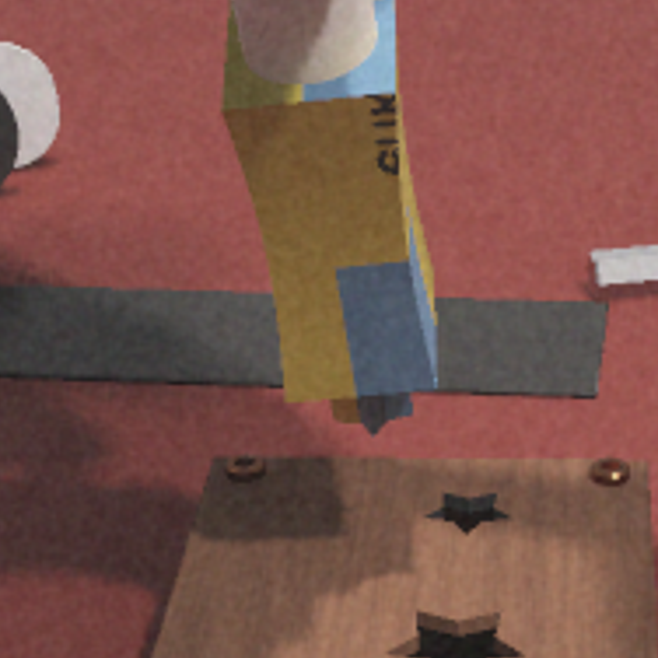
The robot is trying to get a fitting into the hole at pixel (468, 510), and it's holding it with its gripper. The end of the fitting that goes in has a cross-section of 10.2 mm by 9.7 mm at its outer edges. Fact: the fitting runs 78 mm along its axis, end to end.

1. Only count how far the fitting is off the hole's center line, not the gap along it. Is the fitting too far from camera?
No
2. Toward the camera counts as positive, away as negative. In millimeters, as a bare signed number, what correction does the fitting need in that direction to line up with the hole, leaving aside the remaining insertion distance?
-8
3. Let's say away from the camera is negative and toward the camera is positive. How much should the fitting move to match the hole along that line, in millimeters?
-8 mm
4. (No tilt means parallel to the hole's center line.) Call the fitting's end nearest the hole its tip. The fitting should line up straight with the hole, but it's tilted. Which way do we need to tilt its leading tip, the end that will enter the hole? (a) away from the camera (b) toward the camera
b
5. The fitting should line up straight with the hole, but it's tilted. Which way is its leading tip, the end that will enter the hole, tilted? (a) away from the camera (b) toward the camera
a
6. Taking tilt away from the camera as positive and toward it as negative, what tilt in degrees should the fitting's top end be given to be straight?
+16°
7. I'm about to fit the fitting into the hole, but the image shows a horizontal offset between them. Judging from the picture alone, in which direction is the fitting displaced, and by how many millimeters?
Left, 12 mm.
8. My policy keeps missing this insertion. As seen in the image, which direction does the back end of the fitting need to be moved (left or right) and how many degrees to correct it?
Right, 5 degrees
